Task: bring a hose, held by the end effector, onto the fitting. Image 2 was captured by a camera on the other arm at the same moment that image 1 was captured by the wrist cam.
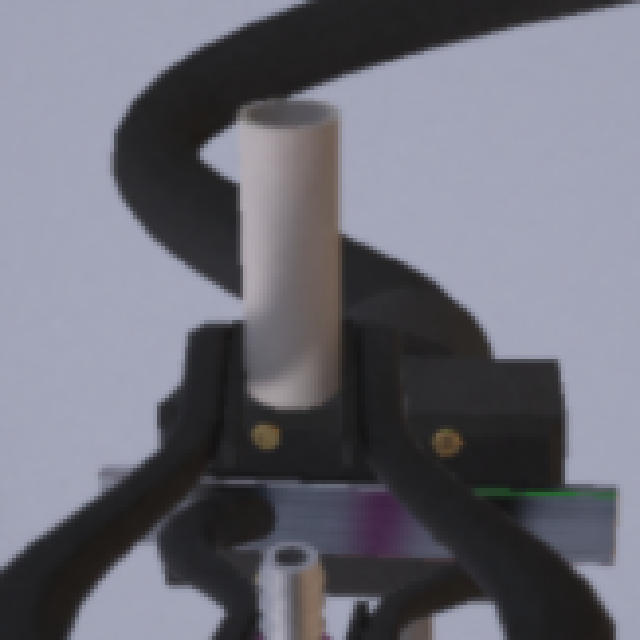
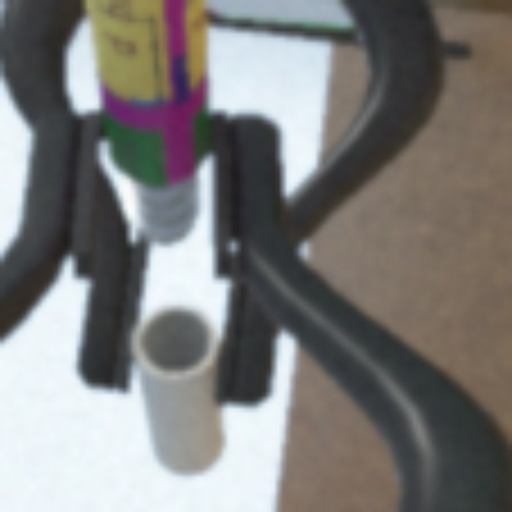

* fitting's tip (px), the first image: (291, 556)
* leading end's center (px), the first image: (293, 386)
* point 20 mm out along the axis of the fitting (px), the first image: (287, 424)
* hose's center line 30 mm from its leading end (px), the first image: (289, 157)
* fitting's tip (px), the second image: (165, 221)
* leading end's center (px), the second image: (176, 340)
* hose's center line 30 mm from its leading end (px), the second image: (186, 428)
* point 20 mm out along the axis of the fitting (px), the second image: (173, 304)
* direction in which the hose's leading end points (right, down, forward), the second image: [-0.04, -0.55, -0.83]
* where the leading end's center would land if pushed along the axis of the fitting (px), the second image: (167, 246)
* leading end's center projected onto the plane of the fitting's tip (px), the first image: (297, 541)
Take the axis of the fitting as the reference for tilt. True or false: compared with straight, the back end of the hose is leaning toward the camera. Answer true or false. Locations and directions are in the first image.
true
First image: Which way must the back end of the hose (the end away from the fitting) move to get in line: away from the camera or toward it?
Away from the camera
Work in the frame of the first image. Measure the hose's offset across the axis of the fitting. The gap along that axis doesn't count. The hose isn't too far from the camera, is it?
Yes, it is.
